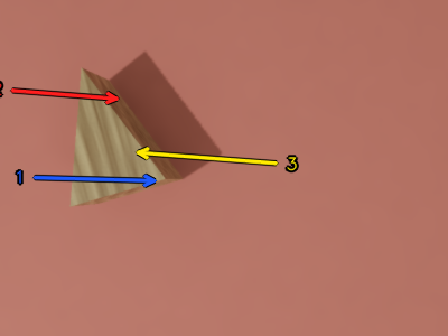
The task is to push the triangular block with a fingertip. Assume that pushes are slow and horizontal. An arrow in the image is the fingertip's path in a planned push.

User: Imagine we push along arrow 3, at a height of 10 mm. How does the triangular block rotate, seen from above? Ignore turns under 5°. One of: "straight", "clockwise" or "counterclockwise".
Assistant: clockwise
